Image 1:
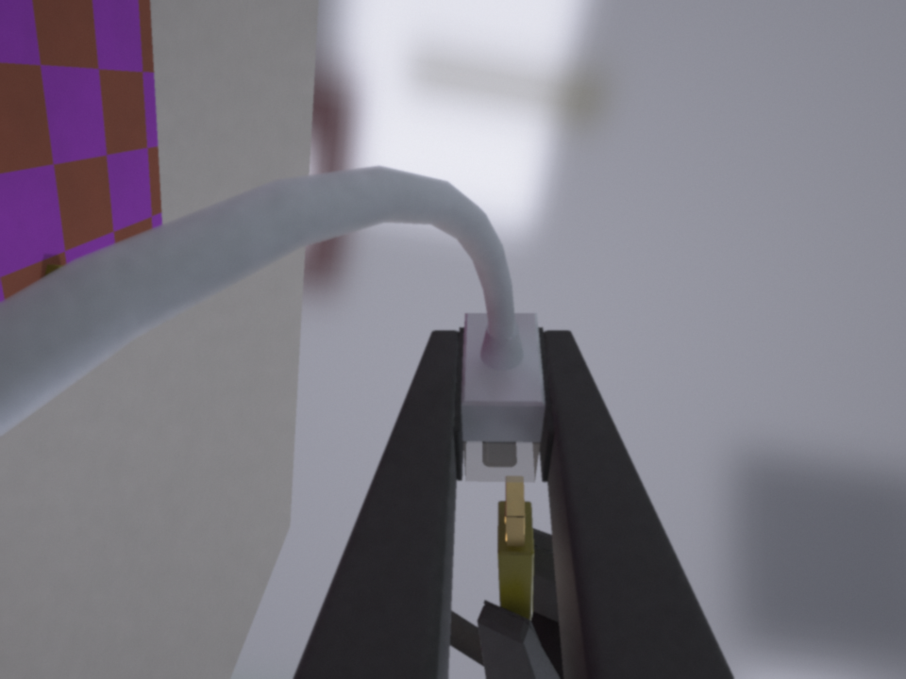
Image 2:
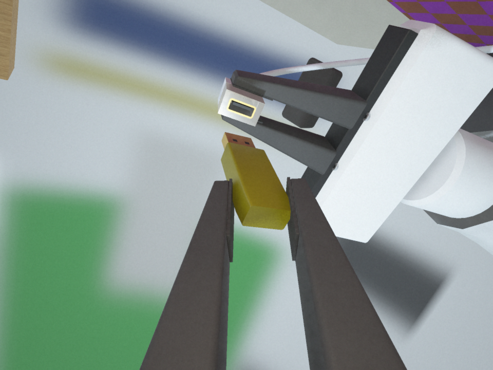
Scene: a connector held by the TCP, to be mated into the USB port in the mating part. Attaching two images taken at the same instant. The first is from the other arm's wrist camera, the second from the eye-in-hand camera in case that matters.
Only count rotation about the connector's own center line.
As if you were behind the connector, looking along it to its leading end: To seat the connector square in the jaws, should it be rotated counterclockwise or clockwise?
Counterclockwise
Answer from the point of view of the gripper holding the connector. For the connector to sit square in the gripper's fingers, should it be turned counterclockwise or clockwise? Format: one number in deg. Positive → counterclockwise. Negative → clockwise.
+23
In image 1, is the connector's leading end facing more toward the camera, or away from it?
Toward
